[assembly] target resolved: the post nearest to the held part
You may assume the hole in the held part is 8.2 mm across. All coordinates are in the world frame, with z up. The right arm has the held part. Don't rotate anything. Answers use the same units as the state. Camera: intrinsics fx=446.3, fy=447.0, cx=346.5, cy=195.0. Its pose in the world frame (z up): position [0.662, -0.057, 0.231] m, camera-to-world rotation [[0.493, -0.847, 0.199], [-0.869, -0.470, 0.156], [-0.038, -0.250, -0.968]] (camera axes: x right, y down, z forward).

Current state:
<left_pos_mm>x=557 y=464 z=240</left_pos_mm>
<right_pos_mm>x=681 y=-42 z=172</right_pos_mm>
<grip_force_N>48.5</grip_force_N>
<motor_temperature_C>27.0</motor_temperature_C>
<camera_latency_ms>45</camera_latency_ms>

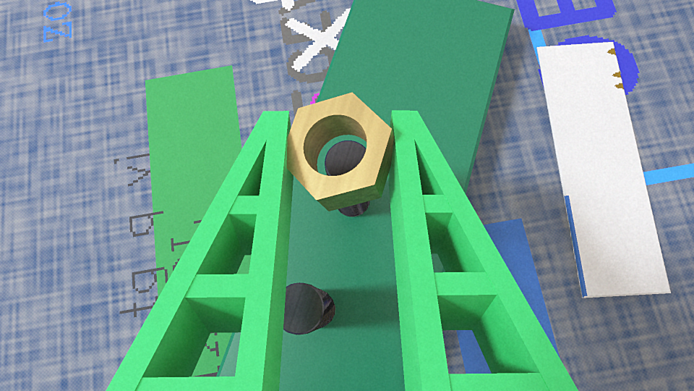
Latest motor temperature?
27.0 C
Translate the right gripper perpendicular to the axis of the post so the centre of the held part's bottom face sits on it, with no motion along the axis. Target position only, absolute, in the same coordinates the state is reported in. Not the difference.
x=684 y=-40 z=172
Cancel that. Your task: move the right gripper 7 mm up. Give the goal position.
x=681 y=-42 z=179
